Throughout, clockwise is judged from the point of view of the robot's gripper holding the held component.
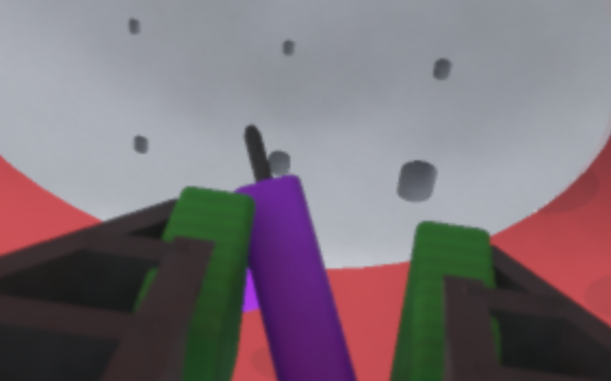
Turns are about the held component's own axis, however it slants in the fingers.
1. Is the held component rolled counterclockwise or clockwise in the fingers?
Counterclockwise
